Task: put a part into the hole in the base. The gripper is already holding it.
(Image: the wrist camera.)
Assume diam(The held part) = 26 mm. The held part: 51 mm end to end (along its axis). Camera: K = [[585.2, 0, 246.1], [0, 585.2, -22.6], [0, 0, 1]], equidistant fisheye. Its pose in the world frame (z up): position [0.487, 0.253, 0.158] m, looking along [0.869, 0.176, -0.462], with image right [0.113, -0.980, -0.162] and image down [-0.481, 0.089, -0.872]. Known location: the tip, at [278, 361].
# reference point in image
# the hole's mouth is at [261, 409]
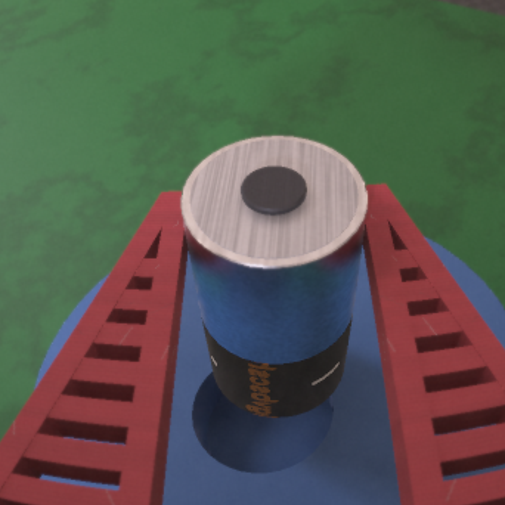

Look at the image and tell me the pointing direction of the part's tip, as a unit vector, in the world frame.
[-0.07, 0.10, -0.99]

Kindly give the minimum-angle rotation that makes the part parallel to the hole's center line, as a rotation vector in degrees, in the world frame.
[-6, -4, 0]

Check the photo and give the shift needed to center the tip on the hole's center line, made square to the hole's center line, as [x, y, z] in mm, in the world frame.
[-8.2, 3.6, 0.0]

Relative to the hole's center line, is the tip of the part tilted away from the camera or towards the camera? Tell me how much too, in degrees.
2 degrees towards

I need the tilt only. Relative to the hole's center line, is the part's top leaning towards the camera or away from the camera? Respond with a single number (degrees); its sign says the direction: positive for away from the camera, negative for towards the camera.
2

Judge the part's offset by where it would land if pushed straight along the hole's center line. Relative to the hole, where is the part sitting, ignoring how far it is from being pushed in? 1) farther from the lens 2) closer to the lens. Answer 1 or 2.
1

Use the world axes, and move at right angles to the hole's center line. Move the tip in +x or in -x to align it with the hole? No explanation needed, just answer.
-x

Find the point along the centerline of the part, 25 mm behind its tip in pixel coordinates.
[276, 293]

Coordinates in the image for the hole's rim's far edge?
[241, 354]

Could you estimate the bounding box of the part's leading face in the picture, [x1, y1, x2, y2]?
[212, 310, 343, 418]

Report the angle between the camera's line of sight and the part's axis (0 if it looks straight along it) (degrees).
28

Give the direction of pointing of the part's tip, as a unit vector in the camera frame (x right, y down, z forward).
[0.05, 0.91, 0.41]

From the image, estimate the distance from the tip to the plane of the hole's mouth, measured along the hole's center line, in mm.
7.8

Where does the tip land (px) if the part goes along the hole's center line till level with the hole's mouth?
[283, 375]

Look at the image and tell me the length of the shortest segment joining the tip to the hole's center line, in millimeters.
8.9
